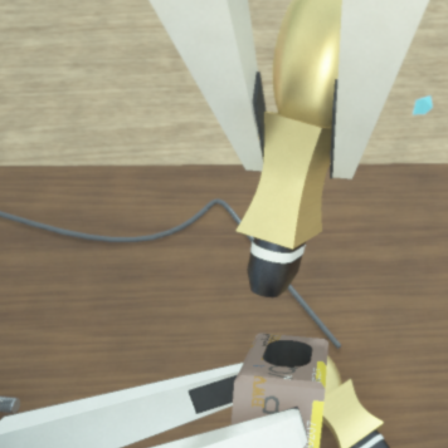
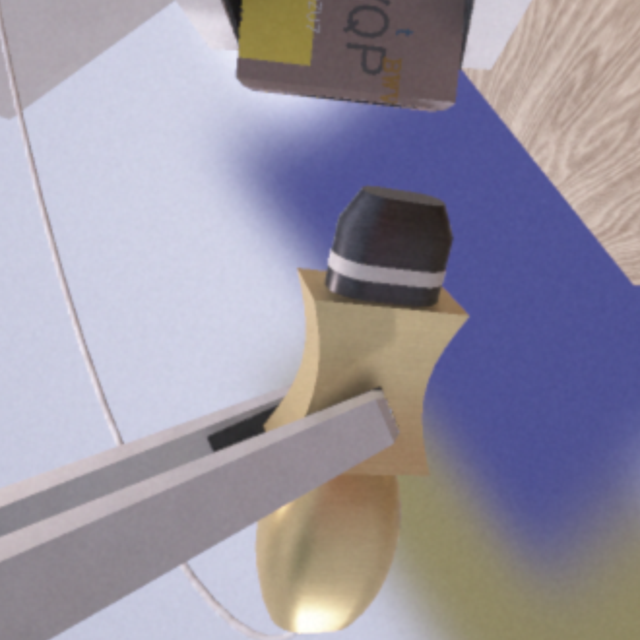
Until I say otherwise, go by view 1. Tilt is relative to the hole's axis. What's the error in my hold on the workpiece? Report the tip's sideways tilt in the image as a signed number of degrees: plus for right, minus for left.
-7°
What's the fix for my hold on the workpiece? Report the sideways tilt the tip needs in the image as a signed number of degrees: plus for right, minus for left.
7°
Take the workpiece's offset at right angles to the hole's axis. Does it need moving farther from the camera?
No.
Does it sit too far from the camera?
Yes.
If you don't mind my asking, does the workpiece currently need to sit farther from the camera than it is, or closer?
closer
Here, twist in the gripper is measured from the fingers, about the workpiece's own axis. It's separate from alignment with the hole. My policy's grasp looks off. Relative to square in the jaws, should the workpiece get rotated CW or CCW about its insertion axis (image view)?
CCW
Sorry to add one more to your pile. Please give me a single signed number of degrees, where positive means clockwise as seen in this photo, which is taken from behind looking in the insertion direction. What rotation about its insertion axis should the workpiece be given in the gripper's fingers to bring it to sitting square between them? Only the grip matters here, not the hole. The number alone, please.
-14
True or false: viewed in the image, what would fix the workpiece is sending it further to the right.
True
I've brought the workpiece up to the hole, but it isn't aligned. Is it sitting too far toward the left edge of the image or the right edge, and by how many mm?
The left edge, 8 mm
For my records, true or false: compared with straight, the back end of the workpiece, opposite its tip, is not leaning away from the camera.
True
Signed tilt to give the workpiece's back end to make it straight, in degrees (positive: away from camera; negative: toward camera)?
+7°
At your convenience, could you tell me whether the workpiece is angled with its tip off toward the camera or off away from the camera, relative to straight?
Away
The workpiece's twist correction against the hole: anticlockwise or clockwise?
The twist correction is anticlockwise.
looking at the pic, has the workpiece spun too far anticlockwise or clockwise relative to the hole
clockwise
